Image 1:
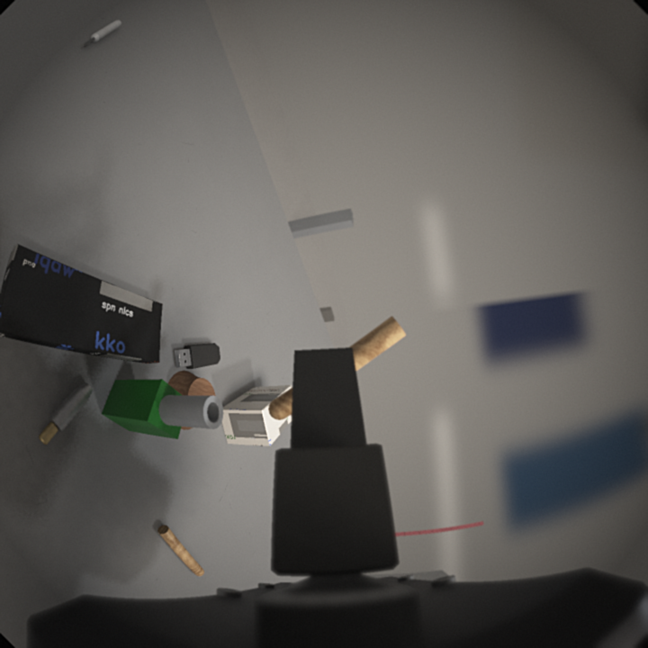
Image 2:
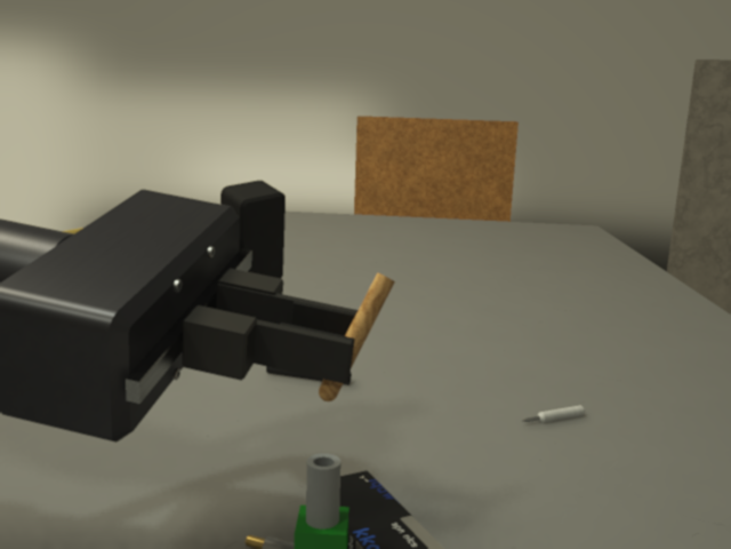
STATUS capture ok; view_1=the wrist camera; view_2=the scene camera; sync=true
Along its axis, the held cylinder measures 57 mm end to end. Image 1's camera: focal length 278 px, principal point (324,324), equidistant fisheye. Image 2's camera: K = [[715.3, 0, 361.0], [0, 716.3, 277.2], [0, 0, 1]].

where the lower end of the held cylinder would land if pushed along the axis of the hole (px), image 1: (213,413)
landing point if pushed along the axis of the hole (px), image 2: (322,461)
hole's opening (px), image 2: (323,461)
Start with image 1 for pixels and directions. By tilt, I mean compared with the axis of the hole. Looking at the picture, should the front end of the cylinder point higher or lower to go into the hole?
higher
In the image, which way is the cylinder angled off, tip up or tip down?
Tip down
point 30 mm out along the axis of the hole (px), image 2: (325,394)
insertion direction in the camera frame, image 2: [-0.03, 0.97, 0.23]
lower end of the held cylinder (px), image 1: (271,414)
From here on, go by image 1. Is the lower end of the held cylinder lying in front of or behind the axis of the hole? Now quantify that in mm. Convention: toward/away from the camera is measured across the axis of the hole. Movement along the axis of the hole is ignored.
0 mm
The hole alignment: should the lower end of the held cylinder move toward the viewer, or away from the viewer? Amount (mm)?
0 mm
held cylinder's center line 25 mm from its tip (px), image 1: (324,379)
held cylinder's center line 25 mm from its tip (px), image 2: (351,346)
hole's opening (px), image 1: (213,412)
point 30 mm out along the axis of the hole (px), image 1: (277,413)
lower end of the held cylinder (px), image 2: (323,400)
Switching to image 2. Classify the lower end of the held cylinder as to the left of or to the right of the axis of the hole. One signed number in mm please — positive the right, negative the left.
-1
